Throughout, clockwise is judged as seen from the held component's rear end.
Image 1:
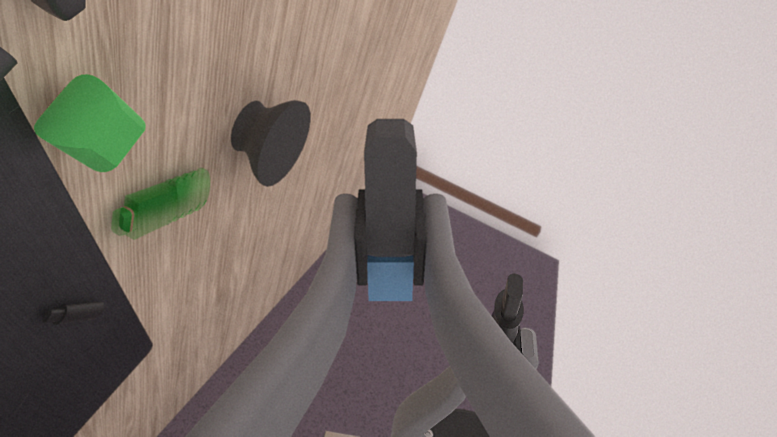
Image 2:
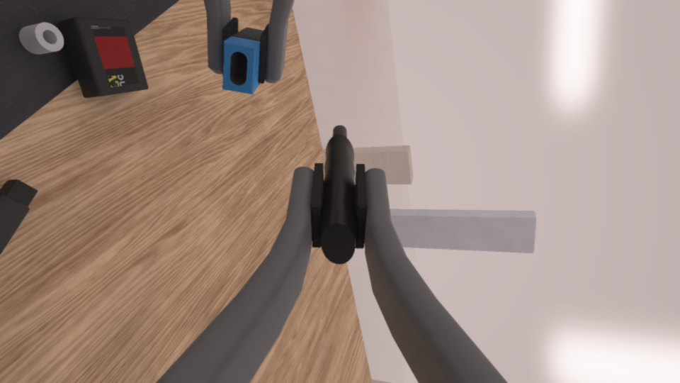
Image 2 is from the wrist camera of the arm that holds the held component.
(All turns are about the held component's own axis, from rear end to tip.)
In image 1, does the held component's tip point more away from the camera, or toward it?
Toward
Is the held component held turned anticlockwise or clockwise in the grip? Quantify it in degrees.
Anticlockwise, 4°
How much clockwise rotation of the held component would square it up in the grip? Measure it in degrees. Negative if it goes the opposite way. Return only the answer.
4
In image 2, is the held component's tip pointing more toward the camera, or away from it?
Away
